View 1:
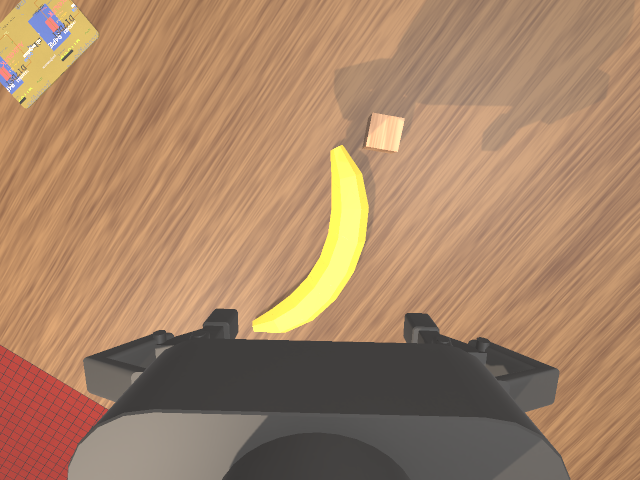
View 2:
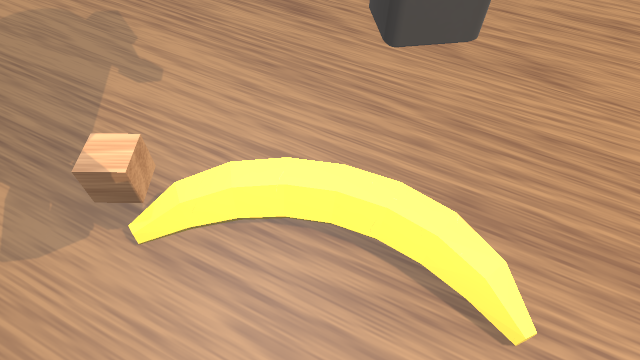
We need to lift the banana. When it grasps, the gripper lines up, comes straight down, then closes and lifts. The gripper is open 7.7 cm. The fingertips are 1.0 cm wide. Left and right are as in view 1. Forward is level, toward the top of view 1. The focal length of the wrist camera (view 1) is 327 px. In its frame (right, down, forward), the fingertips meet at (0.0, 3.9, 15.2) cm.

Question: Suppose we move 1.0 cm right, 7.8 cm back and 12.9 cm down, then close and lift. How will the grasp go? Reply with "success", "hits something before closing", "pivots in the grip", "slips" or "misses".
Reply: misses

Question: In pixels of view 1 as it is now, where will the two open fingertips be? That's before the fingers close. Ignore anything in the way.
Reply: (290, 338) and (375, 340)

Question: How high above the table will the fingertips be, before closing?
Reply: 0.3 cm

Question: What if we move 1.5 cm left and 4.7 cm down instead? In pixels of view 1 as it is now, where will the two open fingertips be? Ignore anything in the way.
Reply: (232, 287) and (359, 290)

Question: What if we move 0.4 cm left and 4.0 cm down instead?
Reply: (248, 291) and (379, 294)

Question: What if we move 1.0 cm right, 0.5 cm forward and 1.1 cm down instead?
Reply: (263, 303) and (419, 307)

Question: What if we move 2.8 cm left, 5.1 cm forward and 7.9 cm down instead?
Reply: (222, 198) and (337, 200)

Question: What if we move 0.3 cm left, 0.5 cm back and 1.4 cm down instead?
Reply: (240, 319) and (391, 322)

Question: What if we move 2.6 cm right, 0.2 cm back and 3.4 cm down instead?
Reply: (299, 299) and (434, 302)

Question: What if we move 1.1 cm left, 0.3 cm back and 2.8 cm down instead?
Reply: (231, 303) and (370, 306)

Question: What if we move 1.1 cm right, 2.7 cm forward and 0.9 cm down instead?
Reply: (263, 261) and (424, 264)
